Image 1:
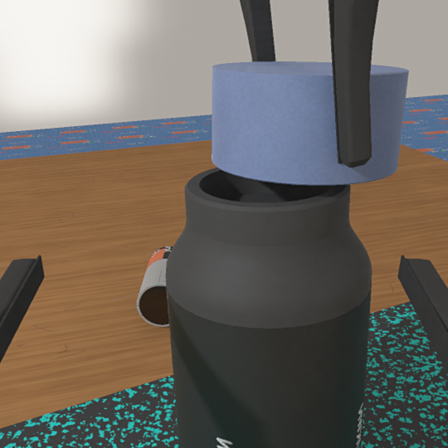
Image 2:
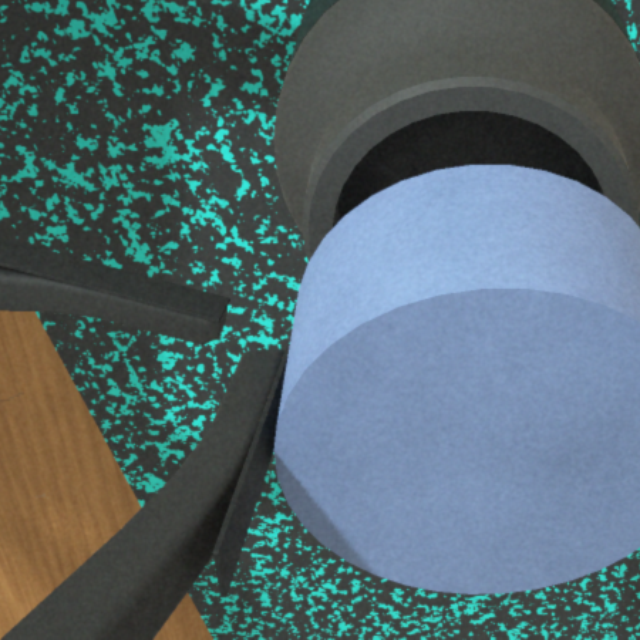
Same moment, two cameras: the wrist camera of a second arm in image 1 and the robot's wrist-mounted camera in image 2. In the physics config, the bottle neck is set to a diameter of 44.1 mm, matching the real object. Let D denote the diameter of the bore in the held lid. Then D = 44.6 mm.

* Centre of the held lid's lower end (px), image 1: (302, 161)
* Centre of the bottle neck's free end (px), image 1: (266, 181)
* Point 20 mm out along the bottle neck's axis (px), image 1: (265, 105)
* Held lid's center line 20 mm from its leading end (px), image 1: (307, 86)
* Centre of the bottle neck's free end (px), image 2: (471, 239)
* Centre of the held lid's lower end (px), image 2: (483, 325)
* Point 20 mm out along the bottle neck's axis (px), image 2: (477, 330)
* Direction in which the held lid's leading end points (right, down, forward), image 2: [-0.05, -0.61, 0.79]
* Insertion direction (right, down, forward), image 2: [-0.04, -0.57, 0.82]
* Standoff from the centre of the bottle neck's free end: 4.0 mm
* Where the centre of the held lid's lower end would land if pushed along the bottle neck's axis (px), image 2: (482, 308)
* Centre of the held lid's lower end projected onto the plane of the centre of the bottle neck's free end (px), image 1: (302, 175)

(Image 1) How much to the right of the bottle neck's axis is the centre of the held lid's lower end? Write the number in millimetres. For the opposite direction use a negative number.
9.7

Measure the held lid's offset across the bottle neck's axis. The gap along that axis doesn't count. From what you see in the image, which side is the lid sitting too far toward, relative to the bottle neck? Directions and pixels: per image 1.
The right

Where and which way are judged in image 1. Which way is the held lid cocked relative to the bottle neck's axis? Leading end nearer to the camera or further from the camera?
Nearer

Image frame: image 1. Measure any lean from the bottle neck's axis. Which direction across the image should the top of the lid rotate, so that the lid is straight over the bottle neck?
Left

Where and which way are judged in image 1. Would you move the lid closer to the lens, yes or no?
Yes
